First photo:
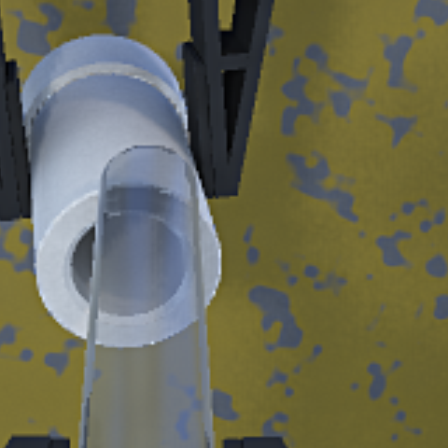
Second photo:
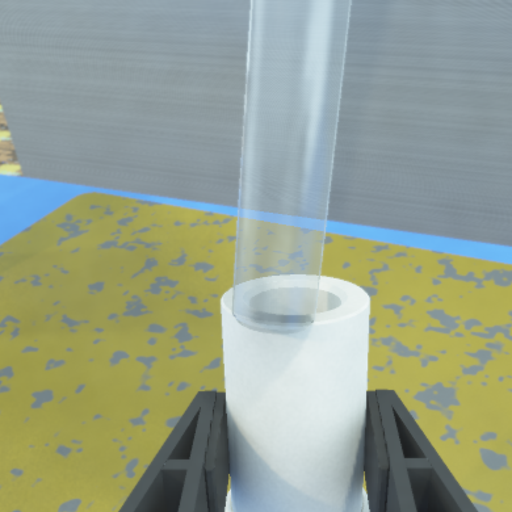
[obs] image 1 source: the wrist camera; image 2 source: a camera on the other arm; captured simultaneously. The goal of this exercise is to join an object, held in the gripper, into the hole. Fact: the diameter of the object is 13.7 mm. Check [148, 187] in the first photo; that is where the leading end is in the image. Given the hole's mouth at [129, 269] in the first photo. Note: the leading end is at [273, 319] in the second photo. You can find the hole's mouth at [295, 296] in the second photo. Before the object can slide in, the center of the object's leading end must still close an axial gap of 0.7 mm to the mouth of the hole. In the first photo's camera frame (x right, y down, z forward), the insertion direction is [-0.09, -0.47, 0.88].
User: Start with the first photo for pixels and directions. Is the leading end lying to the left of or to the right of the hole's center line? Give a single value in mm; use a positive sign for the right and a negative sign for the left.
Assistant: 5.0
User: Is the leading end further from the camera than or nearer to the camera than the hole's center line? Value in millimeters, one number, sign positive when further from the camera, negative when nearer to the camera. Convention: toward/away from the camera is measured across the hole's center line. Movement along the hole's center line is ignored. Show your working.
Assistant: The first photo: leading end at [148, 187], hole at [129, 269]
The second photo: leading end at [273, 319], hole at [295, 296]
Let g be the gap along the axis, d the offset away from the first photo's camera, and s the offset to the right in the first photo
s ≈ 5.0 mm
In the first photo it looks -10.9 mm out along the axis: 0.48 g + 0.87 d - 0.02 s = -10.9
In the second photo it looks -3.7 mm out along the axis: 0.94 g + 0.33 d - 0.03 s = -3.7
Solving: g = 0.7 mm, d = -12.8 mm
=> -12.8
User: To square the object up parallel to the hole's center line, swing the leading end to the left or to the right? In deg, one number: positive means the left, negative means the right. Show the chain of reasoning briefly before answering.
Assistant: Leading end at [148, 187]
50 mm back along its center line: [146, 387]
If it were straight, that would be at [193, 383]
The difference has a component of 46.6 px to the left
At about 9.26 px/mm, that's 46.6 / 9.26 = 5.0 mm
Its back end leans asin(5.0 / 50) = 6° that way, so its leading end points to the right
=> 6
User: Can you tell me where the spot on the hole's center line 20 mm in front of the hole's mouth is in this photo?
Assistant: [142, 341]
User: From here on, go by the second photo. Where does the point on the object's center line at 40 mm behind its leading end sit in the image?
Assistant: [296, 56]
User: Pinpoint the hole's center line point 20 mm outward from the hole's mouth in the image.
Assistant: [294, 186]
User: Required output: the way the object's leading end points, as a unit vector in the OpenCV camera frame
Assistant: [-0.09, 0.93, 0.36]
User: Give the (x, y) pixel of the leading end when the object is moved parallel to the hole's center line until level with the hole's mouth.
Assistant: [273, 323]
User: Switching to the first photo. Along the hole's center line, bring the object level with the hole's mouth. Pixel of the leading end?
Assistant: [147, 184]
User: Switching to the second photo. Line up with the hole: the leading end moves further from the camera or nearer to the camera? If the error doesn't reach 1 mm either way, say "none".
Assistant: further
